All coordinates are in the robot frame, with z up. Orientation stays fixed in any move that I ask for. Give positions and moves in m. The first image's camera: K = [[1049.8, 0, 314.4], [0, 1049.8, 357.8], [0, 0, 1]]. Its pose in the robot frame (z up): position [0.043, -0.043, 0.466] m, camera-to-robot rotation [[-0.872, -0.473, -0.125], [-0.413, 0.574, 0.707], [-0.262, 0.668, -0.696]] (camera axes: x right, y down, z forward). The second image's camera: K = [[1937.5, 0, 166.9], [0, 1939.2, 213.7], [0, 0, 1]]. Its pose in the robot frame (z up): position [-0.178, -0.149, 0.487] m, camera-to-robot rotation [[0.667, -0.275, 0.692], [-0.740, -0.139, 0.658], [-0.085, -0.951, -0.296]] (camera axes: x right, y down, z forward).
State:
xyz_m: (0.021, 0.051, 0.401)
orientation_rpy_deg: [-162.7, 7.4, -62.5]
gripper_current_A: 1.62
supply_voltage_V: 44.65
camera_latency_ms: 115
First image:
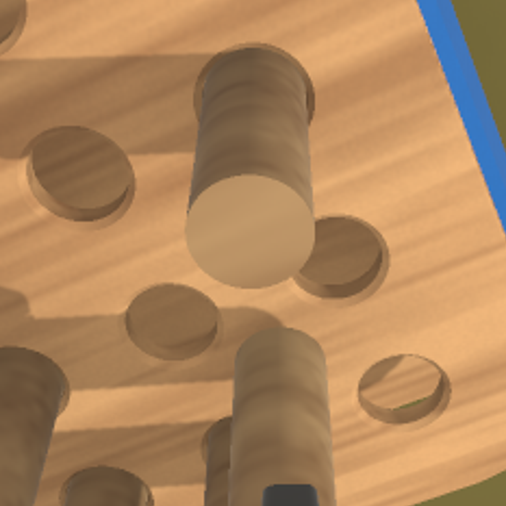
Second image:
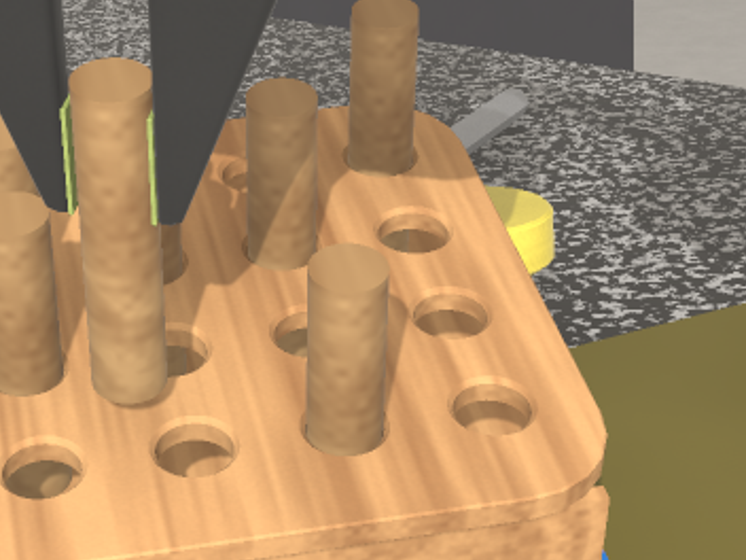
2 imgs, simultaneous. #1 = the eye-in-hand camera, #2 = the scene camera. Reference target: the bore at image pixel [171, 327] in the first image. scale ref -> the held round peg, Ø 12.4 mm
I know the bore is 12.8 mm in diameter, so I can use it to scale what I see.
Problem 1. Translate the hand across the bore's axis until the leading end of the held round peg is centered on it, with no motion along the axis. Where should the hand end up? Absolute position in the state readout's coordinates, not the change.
(0.035, 0.055, 0.405)
